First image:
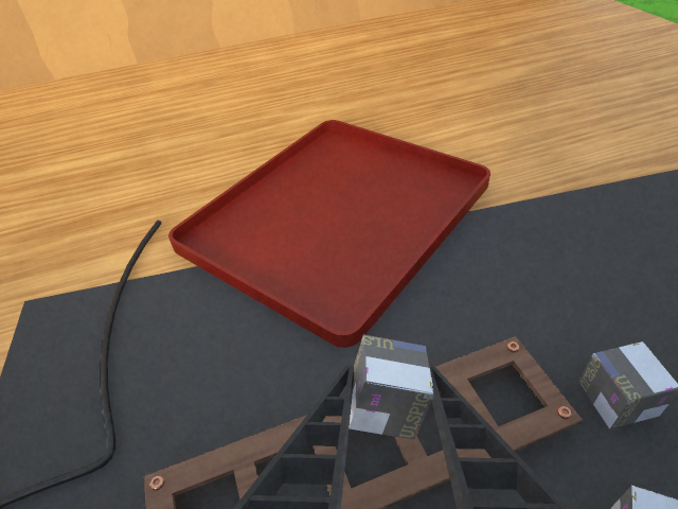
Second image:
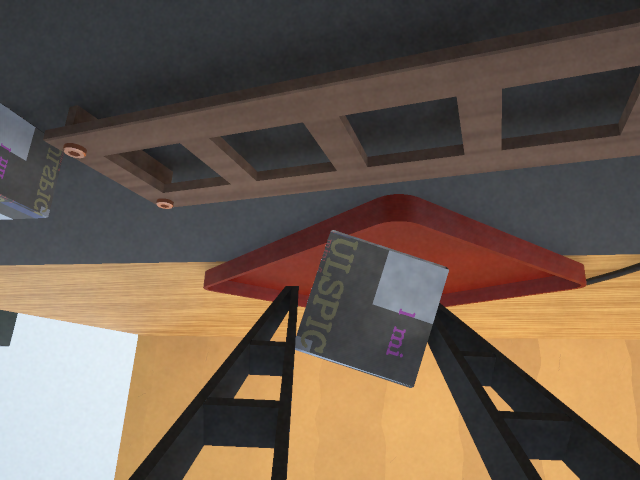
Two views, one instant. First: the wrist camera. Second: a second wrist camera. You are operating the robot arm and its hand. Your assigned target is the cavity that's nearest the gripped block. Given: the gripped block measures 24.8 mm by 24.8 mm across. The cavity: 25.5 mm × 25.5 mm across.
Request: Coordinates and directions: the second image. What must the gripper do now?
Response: Tilt the gripped block's tail end 17° to the right and 10° nearer to the camera, pivoting on its leading end. Roll it 23° anticlockwise, as seen from its tail end. Move the gripped block 5.8 mm to the right and 1.6 mm nearer to the camera. Then guide it straight in.
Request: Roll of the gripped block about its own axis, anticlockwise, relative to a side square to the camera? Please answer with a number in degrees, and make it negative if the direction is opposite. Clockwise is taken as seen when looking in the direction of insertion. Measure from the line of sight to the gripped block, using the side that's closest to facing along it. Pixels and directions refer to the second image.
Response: -7
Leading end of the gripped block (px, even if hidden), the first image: (380, 408)
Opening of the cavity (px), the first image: (367, 447)
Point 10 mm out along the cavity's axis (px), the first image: (367, 437)
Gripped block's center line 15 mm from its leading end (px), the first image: (390, 381)
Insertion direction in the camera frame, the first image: [0.06, 0.72, 0.69]
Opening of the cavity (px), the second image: (405, 136)
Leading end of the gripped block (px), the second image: (381, 252)
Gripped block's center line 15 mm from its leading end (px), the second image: (361, 315)
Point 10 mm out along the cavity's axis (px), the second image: (406, 174)
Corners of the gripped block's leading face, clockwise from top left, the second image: (333, 229), (446, 267), (419, 269), (329, 240)
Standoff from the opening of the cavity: 28.5 mm
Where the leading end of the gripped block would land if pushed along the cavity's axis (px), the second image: (381, 141)
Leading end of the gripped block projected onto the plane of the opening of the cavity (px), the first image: (380, 441)
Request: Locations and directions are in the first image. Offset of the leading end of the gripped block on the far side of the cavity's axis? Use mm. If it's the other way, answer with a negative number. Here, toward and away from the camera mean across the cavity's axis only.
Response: 2.6
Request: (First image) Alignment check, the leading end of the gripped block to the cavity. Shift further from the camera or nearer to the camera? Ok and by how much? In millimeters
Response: 2.6 mm nearer
